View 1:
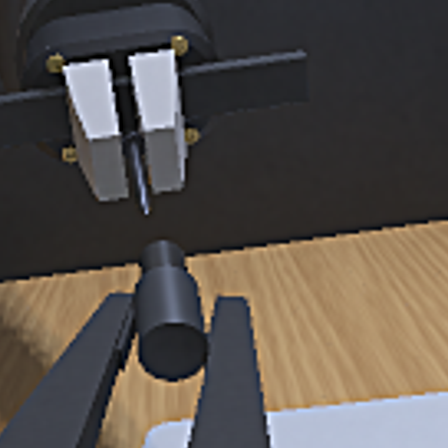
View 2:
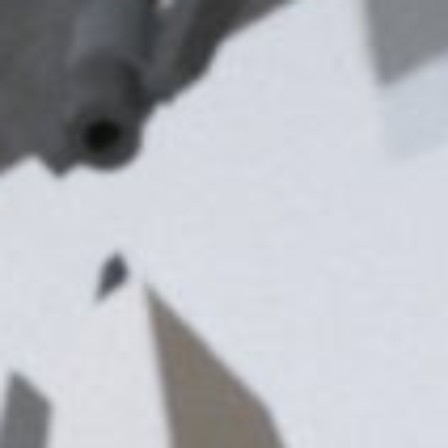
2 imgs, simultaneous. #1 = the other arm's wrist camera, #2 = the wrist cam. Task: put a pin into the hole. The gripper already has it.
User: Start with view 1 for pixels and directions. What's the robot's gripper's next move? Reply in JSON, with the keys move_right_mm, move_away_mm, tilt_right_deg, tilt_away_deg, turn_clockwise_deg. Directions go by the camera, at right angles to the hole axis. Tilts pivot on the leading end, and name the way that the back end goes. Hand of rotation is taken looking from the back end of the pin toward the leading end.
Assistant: {"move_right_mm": 2.3, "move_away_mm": -1.9, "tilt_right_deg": 3, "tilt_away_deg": 4, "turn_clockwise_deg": 0}
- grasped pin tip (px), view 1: [145, 214]
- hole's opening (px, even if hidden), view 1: [162, 261]
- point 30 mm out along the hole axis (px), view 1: [154, 192]
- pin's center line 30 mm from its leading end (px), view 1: [134, 150]
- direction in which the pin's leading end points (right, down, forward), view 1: [0.21, 0.50, -0.84]
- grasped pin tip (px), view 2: [118, 250]
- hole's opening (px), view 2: [104, 138]
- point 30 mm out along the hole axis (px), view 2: [81, 287]
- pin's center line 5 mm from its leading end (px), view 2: [114, 275]
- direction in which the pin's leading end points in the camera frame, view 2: [0.08, -0.33, 0.94]
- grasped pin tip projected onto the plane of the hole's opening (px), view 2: [131, 137]
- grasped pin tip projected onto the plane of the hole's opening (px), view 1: [151, 271]
